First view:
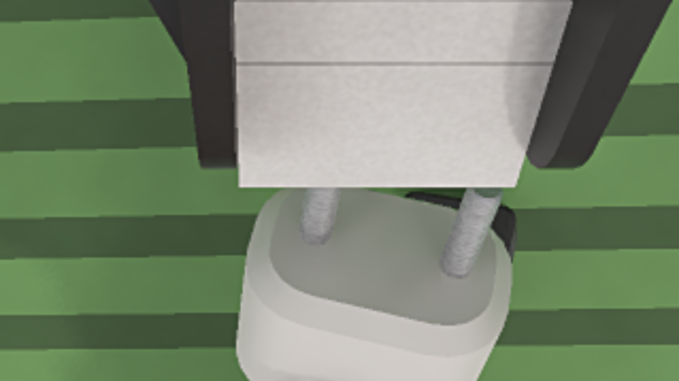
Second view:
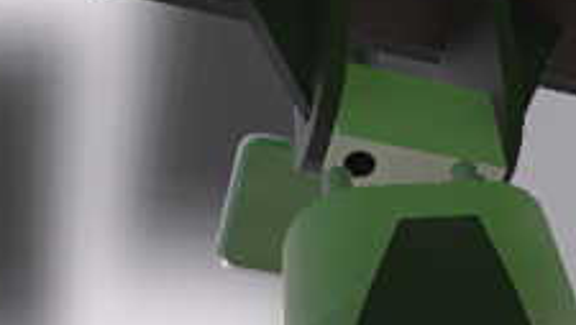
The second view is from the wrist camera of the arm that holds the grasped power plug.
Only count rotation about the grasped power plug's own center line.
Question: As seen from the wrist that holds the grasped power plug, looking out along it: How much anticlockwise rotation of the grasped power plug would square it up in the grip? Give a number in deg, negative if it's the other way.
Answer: 6
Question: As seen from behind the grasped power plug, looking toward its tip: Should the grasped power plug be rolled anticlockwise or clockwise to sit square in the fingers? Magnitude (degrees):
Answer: anticlockwise, 6°
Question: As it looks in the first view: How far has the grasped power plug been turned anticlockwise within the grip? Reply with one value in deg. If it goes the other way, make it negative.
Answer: 6
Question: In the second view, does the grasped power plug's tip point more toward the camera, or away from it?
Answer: away
